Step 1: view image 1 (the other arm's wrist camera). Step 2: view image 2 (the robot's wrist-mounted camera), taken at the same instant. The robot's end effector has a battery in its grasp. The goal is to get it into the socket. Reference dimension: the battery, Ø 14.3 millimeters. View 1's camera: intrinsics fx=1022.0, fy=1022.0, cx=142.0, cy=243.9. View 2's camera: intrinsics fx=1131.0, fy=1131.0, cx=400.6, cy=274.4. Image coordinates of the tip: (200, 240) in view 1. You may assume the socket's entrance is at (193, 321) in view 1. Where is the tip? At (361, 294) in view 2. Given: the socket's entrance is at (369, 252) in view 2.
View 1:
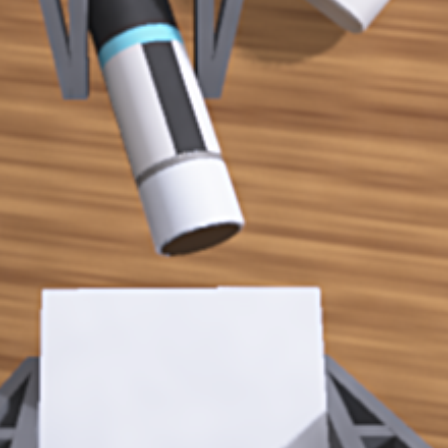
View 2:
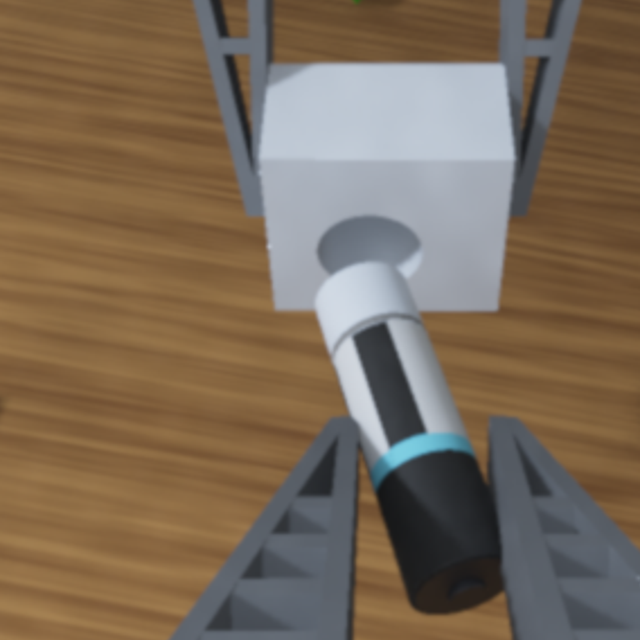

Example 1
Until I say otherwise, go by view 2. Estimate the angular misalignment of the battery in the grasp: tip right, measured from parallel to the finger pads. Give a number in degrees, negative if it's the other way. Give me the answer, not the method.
-16

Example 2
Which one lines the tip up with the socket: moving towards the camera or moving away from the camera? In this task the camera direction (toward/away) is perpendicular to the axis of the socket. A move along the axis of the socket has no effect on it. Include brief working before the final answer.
View 2: tip at (361, 294), socket at (369, 252)
View 1: tip at (200, 240), socket at (193, 321)
Let g be the gap along the axis, d the offset away from view 2's camera, and s the offset to the right in view 2
s ≈ -1.3 mm
In view 2 it looks 6.3 mm out along the axis: 0.73 g + 0.69 d = 6.3
In view 1 it looks 12.5 mm out along the axis: 0.98 g - 0.22 d + 0.01 s = 12.5
Solving: g = 12.0 mm, d = -3.5 mm
Answer: Away

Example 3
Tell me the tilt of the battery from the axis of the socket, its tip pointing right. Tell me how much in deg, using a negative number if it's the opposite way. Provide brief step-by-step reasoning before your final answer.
Tip at (361, 294)
50 mm back along its center line: (465, 587)
If it were straight, that would be at (354, 603)
The difference has a component of 110.5 px right
At about 8.19 px/mm, that's 110.5 / 8.19 = 13.5 mm
Its back end leans asin(13.5 / 50) = 16° that way, so its tip points left
Answer: -16

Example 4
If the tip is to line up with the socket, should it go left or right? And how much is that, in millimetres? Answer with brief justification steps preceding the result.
Tip at (361, 294), socket at (369, 252)
Gap along the axis ≈ 12.0 mm
Pushed straight in, it lands at (362, 237)
Its miss has a component of 7.8 px left
Scale that way ≈ 6.27 px/mm
Offset = 7.8 / 6.27 = 1.2 mm
Answer: Right, 1.2 mm

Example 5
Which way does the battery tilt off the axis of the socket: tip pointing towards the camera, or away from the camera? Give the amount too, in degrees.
Away, 1°

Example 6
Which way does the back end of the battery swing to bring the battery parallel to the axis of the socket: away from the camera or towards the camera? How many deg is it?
Away, 1°
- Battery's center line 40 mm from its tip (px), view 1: (130, 19)
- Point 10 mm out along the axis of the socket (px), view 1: (192, 259)
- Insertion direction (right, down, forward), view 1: [0.01, 0.96, -0.29]
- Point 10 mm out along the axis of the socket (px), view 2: (369, 299)
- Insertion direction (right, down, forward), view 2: [-0.01, -0.74, 0.67]
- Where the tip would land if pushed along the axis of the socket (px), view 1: (202, 315)

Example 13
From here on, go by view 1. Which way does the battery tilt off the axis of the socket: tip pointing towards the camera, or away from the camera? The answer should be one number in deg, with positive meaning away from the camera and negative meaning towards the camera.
1

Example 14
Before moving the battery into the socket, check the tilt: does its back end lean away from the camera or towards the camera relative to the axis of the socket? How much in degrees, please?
Towards, 1°
